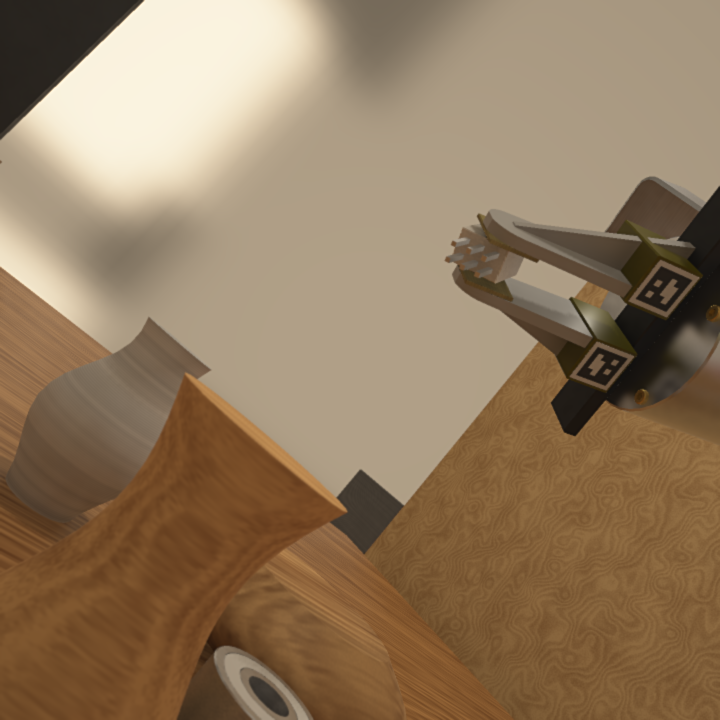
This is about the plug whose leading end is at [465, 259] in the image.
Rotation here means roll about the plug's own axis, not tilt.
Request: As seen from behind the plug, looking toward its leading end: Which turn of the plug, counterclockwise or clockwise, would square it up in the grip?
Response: Counterclockwise
